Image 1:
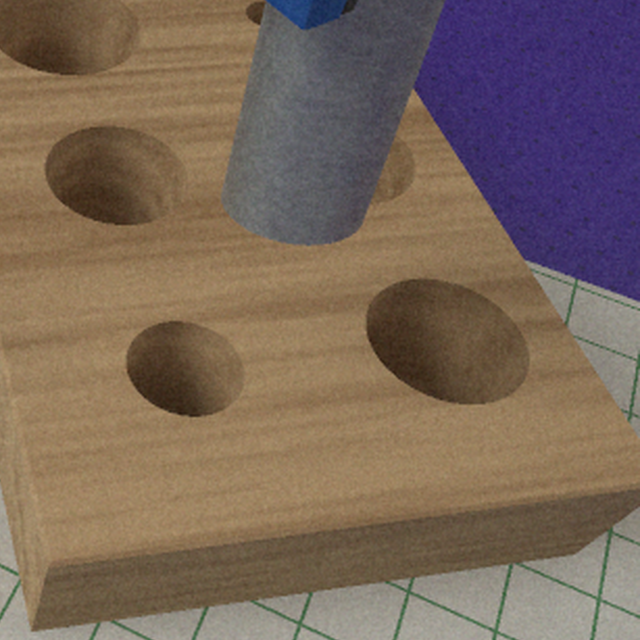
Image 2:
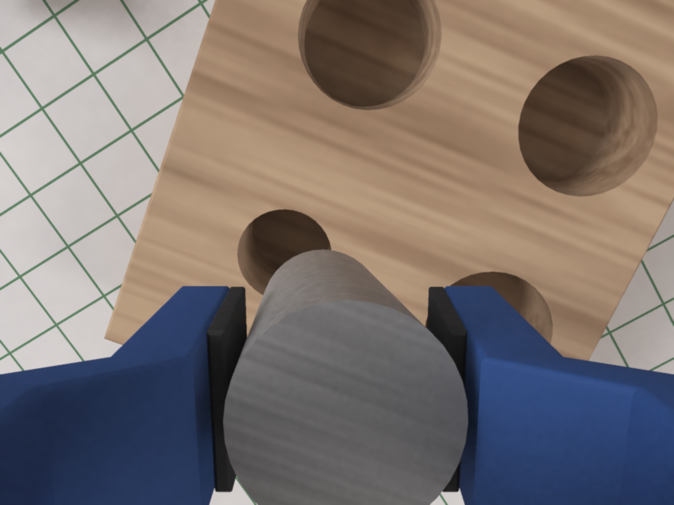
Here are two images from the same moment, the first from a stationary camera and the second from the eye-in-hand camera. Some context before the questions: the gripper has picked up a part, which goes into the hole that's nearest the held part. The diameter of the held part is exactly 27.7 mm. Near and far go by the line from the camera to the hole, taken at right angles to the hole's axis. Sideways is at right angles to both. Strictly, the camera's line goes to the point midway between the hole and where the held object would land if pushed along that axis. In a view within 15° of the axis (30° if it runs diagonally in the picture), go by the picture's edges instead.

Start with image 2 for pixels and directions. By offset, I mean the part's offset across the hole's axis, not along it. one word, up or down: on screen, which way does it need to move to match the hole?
up

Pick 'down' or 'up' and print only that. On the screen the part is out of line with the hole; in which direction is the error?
down

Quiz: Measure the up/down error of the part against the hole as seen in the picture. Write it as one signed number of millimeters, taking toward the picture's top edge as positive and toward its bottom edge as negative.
-0.8 mm

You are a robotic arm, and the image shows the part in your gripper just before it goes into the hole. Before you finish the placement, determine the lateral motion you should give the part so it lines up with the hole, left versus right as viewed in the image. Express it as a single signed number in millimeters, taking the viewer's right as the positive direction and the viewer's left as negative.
-12.3 mm

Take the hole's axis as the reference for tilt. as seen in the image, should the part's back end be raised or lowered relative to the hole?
it should be lowered.

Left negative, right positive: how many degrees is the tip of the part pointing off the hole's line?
-3.4°

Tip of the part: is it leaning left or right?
Left.

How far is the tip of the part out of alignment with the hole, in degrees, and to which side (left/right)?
3.4 degrees, left
